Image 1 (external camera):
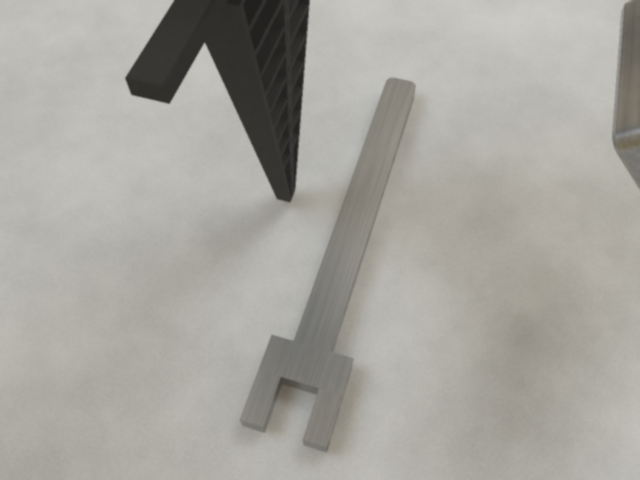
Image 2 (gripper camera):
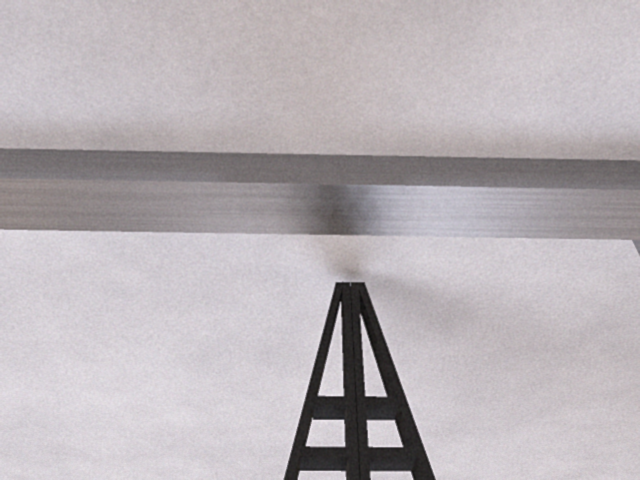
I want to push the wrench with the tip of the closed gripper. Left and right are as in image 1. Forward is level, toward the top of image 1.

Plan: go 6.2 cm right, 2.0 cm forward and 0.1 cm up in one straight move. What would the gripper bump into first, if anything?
The wrench
